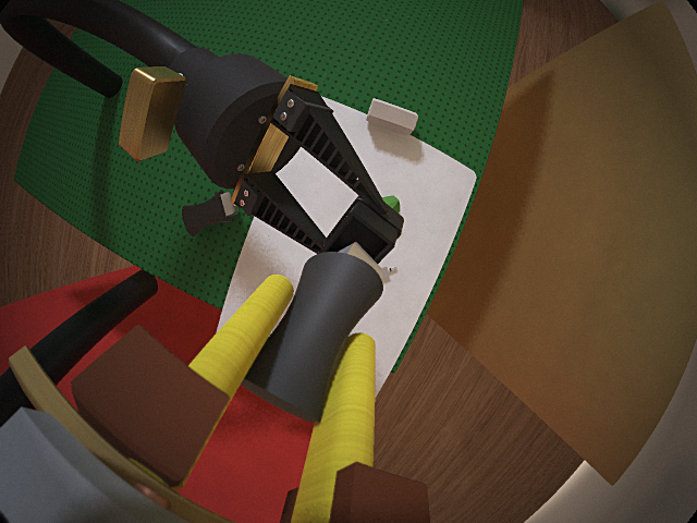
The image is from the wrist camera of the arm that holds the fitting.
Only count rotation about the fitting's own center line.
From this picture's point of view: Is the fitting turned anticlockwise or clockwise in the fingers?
clockwise
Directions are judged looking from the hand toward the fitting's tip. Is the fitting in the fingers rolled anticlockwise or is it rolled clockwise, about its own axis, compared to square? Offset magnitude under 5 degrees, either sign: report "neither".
clockwise
